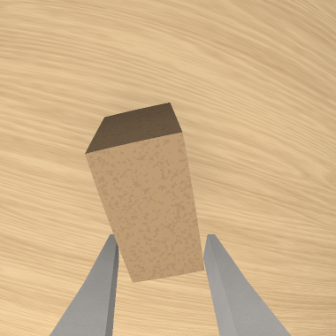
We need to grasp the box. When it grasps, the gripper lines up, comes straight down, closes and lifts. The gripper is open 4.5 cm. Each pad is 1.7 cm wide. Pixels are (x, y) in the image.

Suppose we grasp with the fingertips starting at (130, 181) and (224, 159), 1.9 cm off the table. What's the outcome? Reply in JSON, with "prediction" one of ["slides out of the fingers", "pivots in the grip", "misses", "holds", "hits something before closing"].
{"prediction": "hits something before closing"}
